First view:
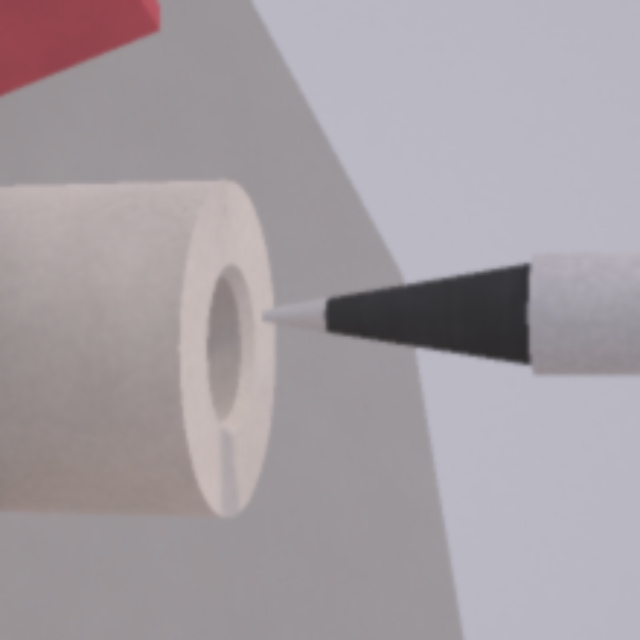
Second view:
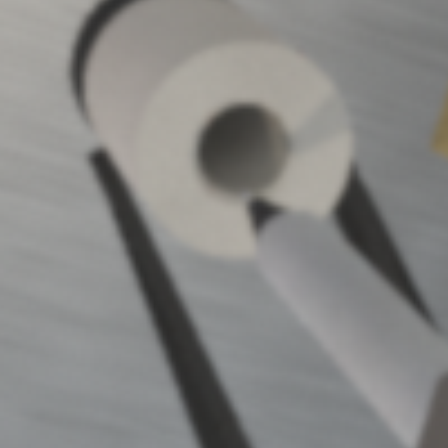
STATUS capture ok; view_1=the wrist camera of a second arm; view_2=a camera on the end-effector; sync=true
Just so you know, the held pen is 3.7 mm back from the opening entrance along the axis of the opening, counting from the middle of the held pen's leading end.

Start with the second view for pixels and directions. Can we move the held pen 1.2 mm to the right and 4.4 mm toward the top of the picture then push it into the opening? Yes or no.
Yes. It's already straight, so go ahead.
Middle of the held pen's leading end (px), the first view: [263, 315]
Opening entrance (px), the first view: [232, 349]
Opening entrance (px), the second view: [246, 152]
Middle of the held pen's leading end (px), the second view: [246, 195]
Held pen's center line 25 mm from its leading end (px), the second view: [303, 258]
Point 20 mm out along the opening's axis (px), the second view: [291, 197]
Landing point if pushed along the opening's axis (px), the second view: [238, 187]
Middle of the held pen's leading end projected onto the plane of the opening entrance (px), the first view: [219, 316]
